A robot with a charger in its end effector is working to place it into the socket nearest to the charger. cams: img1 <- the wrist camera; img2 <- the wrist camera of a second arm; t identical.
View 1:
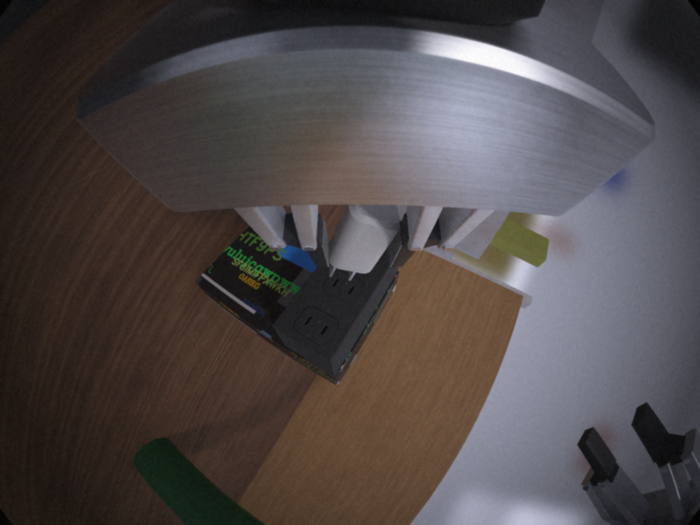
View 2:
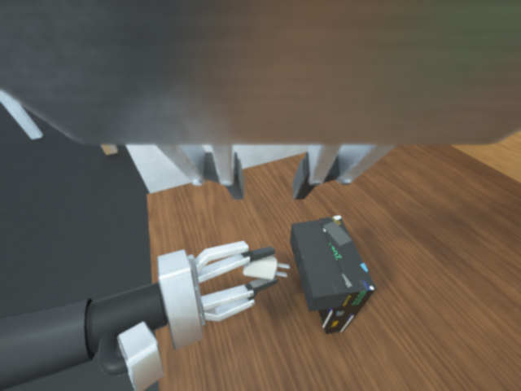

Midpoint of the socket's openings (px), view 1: (343, 285)
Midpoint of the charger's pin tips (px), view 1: (339, 274)
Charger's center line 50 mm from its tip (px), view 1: (369, 221)
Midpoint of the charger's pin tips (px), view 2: (287, 270)
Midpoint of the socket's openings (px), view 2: (300, 266)
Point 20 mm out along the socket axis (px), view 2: (286, 268)
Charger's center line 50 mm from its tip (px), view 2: (252, 264)
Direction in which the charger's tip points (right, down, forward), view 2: [0.97, 0.21, 0.15]
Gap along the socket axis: 18.7 mm
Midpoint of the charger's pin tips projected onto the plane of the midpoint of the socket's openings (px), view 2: (301, 268)
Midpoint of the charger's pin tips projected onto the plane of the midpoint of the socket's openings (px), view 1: (340, 289)

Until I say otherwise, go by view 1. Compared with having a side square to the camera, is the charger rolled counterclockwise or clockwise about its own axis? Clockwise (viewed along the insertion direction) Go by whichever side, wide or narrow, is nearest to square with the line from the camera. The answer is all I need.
Counterclockwise

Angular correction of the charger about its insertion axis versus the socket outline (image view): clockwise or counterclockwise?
clockwise

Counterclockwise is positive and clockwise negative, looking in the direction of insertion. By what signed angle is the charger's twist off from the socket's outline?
+30°

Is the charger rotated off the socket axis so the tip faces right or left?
Left

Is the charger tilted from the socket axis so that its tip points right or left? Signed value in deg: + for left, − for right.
19

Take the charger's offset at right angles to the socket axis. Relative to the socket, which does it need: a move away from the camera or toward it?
away

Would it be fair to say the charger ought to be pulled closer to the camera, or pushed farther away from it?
pushed
